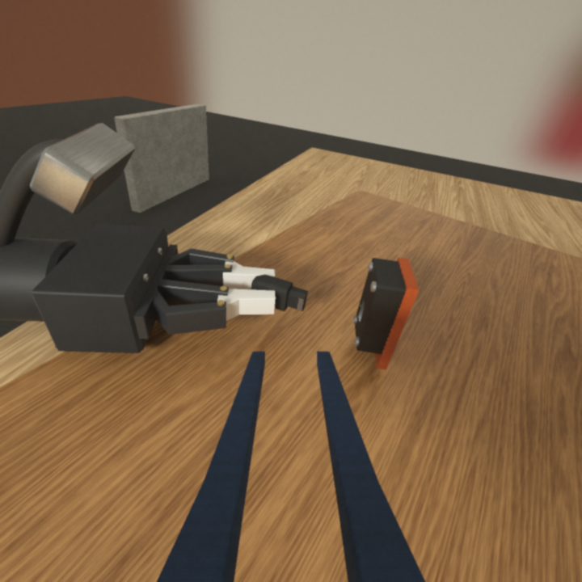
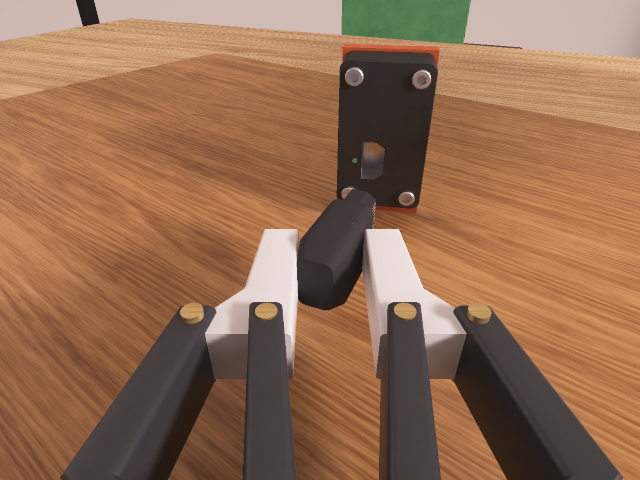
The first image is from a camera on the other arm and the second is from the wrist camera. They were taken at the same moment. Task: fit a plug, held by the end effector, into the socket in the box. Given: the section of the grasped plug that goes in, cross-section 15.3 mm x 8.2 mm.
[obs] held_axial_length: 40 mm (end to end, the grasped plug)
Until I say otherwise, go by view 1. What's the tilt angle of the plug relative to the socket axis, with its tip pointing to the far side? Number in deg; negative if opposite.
-10

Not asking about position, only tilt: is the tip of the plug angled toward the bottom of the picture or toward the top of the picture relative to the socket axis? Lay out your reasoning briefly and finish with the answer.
Tip at [305, 302]
30 mm back along its center line: [266, 290]
If it were straight, that would be at [263, 296]
The difference has a component of 6.3 px toward the top of the picture
At about 1.37 px/mm, that's 6.3 / 1.37 = 4.6 mm
Its tail end leans asin(4.6 / 30) = 9° that way, so its tip points toward the bottom of the picture
Final answer: Down

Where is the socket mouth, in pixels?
[361, 311]

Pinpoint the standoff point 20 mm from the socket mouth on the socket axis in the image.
[333, 307]

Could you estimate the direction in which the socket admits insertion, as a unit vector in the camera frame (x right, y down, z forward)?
[0.99, 0.15, -0.03]

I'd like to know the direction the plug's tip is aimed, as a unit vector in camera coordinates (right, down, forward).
[0.94, 0.29, -0.20]

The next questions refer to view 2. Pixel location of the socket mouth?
[372, 161]

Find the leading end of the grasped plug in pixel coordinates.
[363, 211]

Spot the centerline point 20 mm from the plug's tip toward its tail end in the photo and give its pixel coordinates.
[341, 243]

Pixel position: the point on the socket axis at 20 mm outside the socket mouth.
[369, 184]

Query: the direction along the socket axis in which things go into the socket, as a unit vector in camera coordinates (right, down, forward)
[0.16, -0.55, 0.82]

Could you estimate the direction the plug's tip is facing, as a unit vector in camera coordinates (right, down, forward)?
[0.38, -0.51, 0.77]

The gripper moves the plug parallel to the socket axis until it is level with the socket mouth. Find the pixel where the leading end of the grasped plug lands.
[370, 160]

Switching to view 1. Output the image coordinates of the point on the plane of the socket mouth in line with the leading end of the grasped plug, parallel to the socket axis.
[361, 310]

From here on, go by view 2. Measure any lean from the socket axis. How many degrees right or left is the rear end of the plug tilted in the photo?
13° left.
